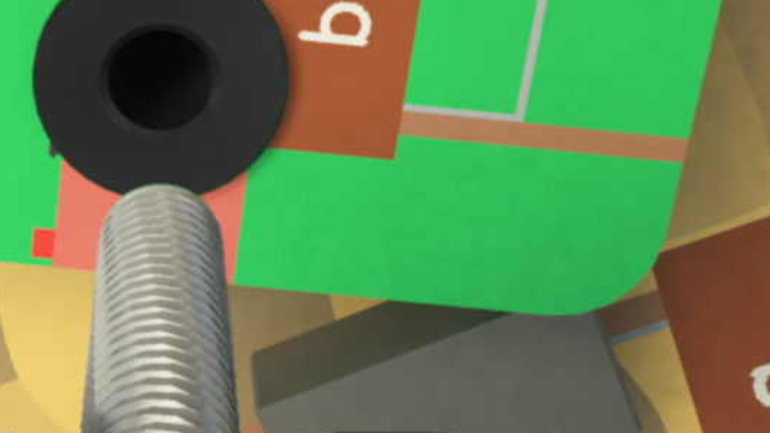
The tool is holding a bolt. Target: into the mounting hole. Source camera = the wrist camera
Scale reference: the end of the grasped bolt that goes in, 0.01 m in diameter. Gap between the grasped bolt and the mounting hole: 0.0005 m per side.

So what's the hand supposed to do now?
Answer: It's lined up and straight, so guide it straight in.
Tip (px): (160, 238)
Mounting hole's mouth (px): (160, 83)
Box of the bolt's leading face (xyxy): [100, 182, 220, 293]
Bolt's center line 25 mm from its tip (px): (160, 393)
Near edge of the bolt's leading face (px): (160, 182)
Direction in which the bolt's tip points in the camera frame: [0.02, -0.35, 0.94]
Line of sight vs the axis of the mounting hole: 18°
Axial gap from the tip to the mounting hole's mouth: 40.7 mm
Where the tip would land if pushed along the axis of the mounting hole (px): (161, 82)
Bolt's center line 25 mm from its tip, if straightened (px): (160, 392)
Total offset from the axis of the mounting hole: 0.2 mm
